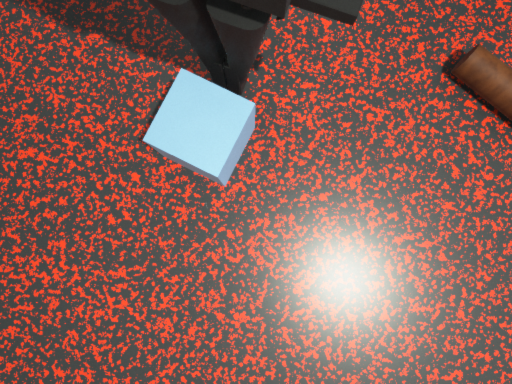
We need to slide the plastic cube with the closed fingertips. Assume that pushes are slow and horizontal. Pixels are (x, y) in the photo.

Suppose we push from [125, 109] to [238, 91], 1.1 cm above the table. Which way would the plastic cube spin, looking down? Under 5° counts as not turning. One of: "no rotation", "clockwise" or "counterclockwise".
clockwise
